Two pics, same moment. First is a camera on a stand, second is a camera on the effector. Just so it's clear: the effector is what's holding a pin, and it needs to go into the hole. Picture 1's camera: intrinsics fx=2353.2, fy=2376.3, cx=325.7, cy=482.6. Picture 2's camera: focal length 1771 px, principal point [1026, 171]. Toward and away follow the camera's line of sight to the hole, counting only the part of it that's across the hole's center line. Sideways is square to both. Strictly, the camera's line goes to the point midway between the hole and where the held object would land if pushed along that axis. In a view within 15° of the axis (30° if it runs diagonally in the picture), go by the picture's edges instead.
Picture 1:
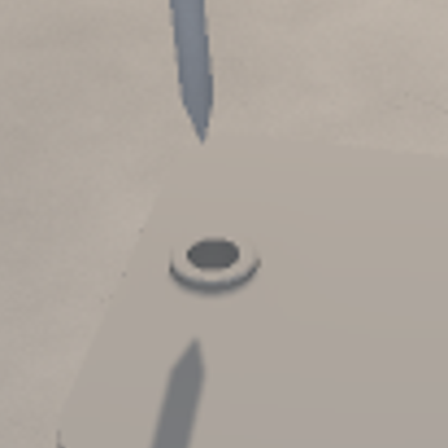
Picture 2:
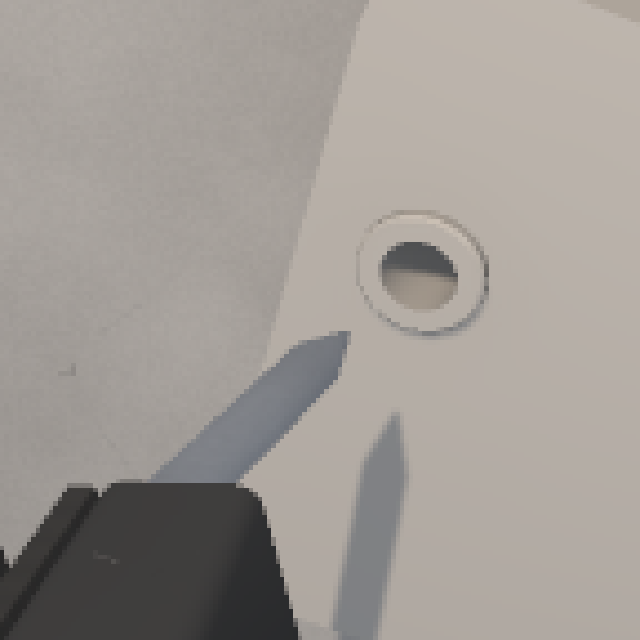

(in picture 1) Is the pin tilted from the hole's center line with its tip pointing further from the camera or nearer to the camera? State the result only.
nearer

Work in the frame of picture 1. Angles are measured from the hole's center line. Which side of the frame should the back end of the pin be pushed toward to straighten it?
Right

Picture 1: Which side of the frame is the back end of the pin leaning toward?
Left

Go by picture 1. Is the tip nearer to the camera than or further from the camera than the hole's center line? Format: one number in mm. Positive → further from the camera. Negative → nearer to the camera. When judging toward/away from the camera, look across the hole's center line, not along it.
3

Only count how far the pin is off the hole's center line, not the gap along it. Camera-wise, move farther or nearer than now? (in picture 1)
Nearer

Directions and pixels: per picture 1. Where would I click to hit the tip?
[202, 140]

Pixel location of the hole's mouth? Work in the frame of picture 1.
[213, 254]

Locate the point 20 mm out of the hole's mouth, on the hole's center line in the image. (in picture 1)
[206, 129]

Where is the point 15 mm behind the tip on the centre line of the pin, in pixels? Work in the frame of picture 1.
[190, 36]

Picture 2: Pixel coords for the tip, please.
[346, 333]

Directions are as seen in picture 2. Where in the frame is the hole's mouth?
[418, 276]

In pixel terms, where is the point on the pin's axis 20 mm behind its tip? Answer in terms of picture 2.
[231, 444]

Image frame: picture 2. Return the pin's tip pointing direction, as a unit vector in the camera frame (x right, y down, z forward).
[0.05, -0.31, 0.95]

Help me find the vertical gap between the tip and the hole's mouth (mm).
16 mm

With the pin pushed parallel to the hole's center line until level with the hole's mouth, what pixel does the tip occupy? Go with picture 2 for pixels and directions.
[412, 247]

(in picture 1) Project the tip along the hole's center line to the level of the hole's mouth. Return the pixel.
[208, 242]

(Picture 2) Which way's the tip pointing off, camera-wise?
Away from the camera.

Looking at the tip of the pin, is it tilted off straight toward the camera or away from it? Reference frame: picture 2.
Away
